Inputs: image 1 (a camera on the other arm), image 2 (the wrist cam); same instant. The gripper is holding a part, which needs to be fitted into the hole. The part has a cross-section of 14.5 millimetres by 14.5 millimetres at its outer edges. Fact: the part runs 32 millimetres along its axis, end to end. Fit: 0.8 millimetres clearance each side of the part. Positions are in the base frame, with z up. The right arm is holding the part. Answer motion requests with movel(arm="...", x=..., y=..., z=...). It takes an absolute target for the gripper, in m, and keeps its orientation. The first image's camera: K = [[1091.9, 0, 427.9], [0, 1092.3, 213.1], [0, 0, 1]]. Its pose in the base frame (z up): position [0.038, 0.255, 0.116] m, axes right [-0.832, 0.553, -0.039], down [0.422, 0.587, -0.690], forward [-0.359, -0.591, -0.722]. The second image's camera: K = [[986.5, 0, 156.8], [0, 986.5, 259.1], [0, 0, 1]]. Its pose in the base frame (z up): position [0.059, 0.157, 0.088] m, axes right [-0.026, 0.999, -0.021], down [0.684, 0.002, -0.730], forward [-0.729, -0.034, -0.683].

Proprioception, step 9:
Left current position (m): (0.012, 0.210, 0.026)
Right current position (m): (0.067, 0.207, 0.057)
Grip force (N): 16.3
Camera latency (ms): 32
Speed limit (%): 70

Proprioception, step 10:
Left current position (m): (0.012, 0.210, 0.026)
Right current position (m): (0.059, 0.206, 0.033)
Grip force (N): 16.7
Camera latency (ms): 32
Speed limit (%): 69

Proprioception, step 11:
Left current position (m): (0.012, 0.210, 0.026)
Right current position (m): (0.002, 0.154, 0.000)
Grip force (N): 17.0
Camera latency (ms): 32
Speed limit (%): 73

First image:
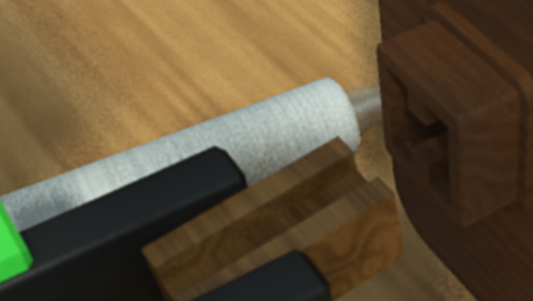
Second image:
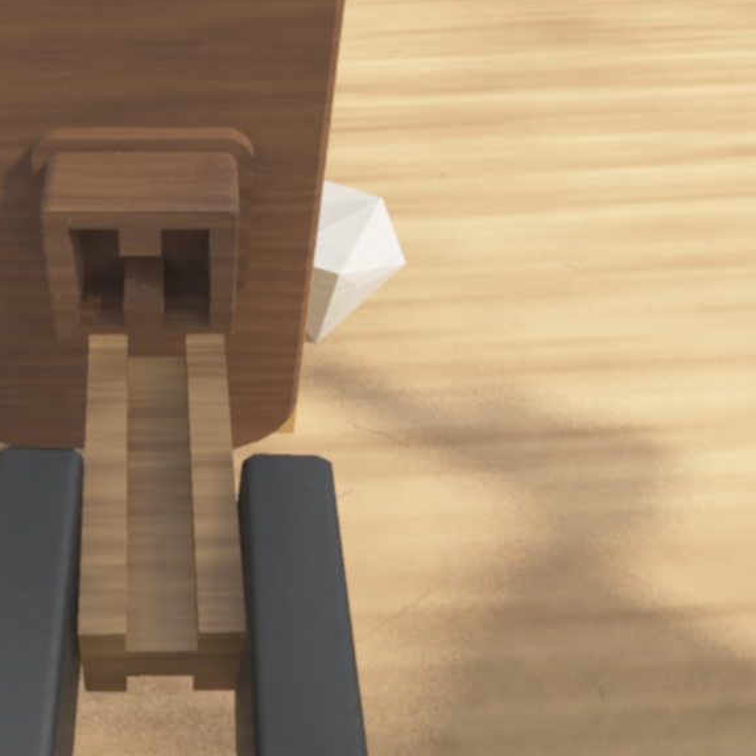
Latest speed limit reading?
73%
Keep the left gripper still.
movel(arm="left", x=0.012, y=0.210, z=0.026)
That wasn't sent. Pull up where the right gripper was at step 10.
(0.059, 0.206, 0.033)
